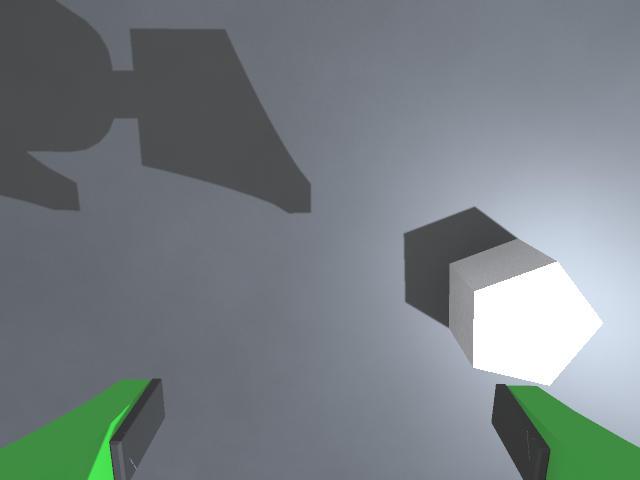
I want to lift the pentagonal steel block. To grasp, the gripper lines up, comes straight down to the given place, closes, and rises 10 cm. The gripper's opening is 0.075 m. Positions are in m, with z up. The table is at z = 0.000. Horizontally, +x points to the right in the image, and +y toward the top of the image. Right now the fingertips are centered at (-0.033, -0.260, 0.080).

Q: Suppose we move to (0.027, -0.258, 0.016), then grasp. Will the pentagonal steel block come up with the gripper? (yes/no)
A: yes

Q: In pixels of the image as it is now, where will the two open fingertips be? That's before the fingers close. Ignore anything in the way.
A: (387, 290) and (593, 293)

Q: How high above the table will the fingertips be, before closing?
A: 0.016 m
